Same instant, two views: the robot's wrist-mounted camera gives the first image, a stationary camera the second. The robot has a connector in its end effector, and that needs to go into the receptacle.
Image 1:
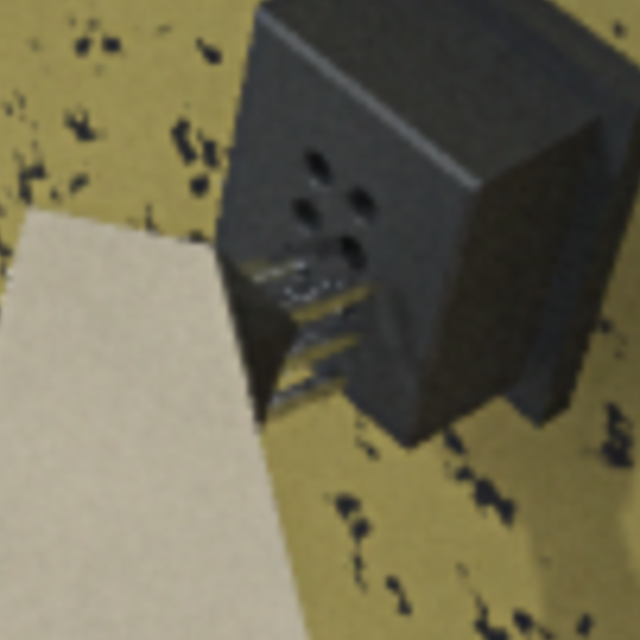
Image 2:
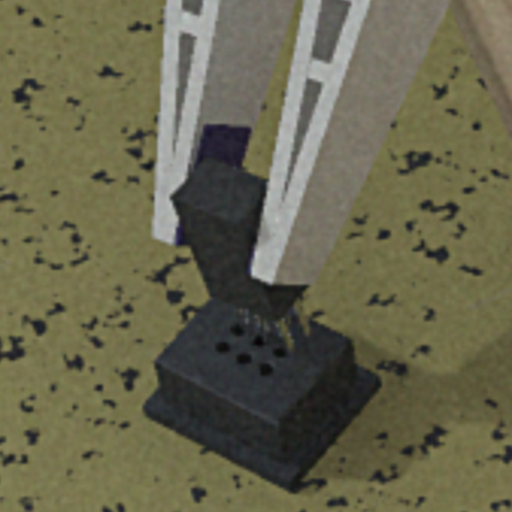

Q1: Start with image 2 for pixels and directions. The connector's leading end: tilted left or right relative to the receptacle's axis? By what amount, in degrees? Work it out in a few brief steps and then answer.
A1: Leading end at (278, 332)
20 mm back along its center line: (238, 231)
If it were straight, that would be at (259, 239)
The difference has a component of 19.0 px left
At about 7.76 px/mm, that's 19.0 / 7.76 = 2.4 mm
Its back end leans asin(2.4 / 20) = 7° that way, so its leading end points right
Final answer: 7° right
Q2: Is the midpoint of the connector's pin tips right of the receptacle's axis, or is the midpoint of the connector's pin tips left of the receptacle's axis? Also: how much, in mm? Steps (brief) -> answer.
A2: Leading end at (278, 332), receptacle at (252, 348)
Gap along the axis ≈ 1.9 mm
Pushed straight in, it lands at (279, 341)
Its miss has a component of 28.0 px right
Scale that way ≈ 7.53 px/mm
Offset = 28.0 / 7.53 = 3.7 mm
Final answer: 3.7 mm right
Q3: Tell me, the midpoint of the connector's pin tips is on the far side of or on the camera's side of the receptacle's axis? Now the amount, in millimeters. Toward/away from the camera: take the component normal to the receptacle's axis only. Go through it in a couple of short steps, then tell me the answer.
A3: Image 2: leading end at (278, 332), receptacle at (252, 348)
Image 1: leading end at (332, 311), receptacle at (328, 235)
Let g be the gap along the axis, d the offset away from image 2's camera, and s the offset to the right in image 2
s ≈ 3.7 mm
In image 2 it looks 1.4 mm out along the axis: 0.61 g + 0.79 d = 1.4
In image 1 it looks 1.8 mm out along the axis: 0.81 g - 0.57 d + 0.12 s = 1.8
Solving: g = 1.9 mm, d = 0.3 mm
Final answer: 0.3 mm to the far side
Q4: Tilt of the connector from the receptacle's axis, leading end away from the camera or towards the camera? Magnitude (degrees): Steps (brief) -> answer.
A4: If it were straight, the connector would be seen about 38° from end-on
It's seen about 45° from end-on
Its back end leans 45 - 38 = 7° away from the camera, so its leading end points towards the camera
Final answer: 7° towards
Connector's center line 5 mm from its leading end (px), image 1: (268, 338)
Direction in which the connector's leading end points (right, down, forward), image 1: [0.77, -0.29, 0.57]
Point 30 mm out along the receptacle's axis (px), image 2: (223, 208)
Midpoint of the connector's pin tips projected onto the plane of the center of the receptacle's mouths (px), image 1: (357, 297)
